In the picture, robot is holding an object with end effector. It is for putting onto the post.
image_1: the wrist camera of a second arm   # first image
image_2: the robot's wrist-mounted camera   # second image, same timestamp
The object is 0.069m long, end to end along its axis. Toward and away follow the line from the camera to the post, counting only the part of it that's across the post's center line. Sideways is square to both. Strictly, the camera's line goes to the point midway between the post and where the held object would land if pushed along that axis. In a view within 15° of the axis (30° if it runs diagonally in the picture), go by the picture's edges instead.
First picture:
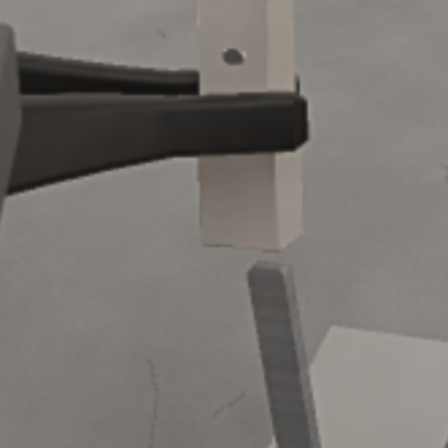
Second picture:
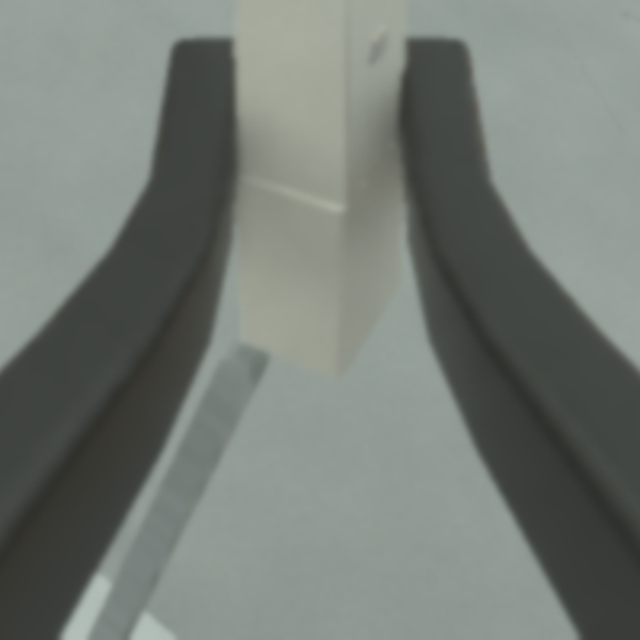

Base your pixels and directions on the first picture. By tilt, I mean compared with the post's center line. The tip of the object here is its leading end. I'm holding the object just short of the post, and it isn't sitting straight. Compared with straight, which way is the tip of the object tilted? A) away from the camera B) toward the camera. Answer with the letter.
B
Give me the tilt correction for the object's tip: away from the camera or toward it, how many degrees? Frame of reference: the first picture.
Away from the camera, 20°
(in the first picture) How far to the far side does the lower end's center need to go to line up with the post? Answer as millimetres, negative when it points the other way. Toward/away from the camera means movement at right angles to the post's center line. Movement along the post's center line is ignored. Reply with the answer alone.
3
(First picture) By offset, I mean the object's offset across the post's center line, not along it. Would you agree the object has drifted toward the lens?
Yes
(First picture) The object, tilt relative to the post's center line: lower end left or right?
Left
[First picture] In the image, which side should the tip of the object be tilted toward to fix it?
Right
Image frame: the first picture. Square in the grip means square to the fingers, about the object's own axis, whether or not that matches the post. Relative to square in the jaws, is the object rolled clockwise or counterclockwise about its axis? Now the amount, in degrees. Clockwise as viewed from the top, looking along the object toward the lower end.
Clockwise, 27°
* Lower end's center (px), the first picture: [252, 239]
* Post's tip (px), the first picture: [268, 264]
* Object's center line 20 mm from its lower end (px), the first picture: [248, 95]
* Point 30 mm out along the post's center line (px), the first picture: [237, 82]
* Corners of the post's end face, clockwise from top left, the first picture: [256, 259], [284, 263], [280, 270], [252, 266]
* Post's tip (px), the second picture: [254, 341]
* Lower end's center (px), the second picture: [322, 311]
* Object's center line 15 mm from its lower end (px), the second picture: [322, 155]
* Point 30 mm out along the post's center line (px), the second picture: [382, 82]
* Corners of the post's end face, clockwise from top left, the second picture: [259, 319], [274, 330], [248, 364], [234, 353]
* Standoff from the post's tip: 7 mm
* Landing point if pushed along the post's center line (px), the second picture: [293, 368]
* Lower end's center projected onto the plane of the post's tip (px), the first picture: [259, 282]
